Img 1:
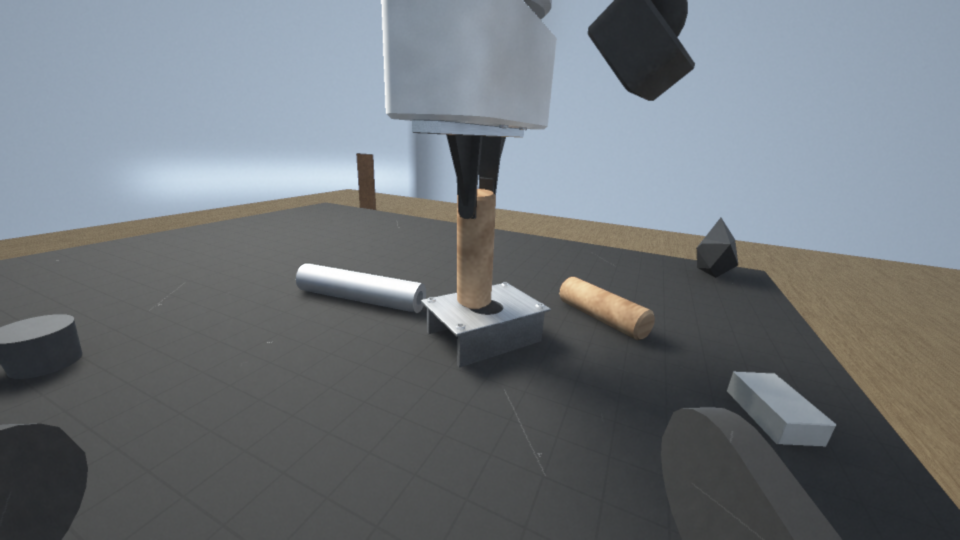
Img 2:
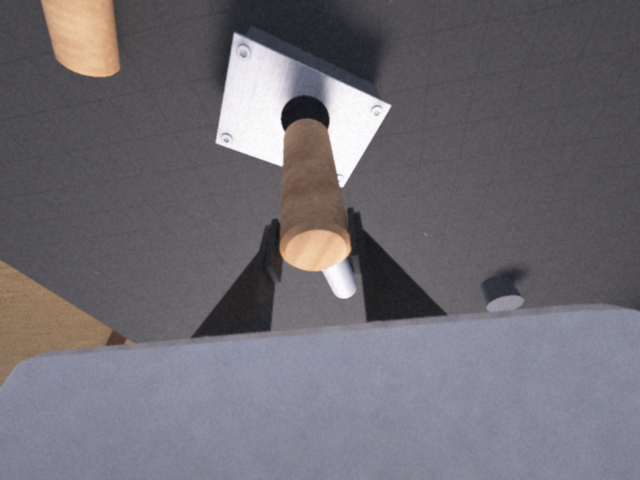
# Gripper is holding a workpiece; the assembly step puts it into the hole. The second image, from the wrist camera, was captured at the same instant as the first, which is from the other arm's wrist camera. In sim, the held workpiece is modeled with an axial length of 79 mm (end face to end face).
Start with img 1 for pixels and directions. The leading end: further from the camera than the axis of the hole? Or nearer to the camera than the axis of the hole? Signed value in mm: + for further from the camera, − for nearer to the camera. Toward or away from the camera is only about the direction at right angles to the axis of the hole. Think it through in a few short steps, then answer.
Img 1: leading end at [474, 301], hole at [485, 306]
Img 2: leading end at [306, 140], hole at [305, 121]
Let g be the gap along the axis, d the offset away from img 1's camera, and s the offset to the right in img 1
s ≈ -8.5 mm
In img 1 it looks 3.3 mm out along the axis: 0.9 g + 0.44 d + 0.01 s = 3.3
In img 2 it looks 1.6 mm across the axis (right is positive): -0.76 d - 0.64 s = 1.6
Solving: g = 1.3 mm, d = 5.1 mm
=> 5.1

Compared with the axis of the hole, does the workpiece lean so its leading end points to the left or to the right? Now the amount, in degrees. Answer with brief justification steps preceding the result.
Leading end at [474, 301]
50 mm back along its center line: [475, 236]
If it were straight, that would be at [477, 234]
The difference has a component of 1.2 px to the left
At about 1.48 px/mm, that's 1.2 / 1.48 = 0.8 mm
Its back end leans asin(0.8 / 50) = 1° that way, so its leading end points to the right
=> Right, 1°

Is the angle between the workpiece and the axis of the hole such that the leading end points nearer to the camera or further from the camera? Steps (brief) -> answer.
If it were straight, the workpiece would be seen about 65° from end-on
It's seen about 60° from end-on
Its back end leans 65 - 60 = 5° nearer to the camera, so its leading end points further from the camera
=> Further

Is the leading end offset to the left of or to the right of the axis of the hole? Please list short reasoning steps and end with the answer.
Leading end at [474, 301], hole at [485, 306]
Gap along the axis ≈ 1.3 mm
Pushed straight in, it lands at [474, 302]
Its miss has a component of 11.8 px to the left
Scale that way ≈ 1.39 px/mm
Offset = 11.8 / 1.39 = 8.5 mm
=> Left
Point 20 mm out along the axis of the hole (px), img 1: [487, 280]
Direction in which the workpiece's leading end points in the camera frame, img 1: [-0.03, 0.91, 0.42]
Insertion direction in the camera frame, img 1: [-0.05, 0.94, 0.34]
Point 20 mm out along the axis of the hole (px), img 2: [303, 141]
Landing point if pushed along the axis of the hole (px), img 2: [306, 139]
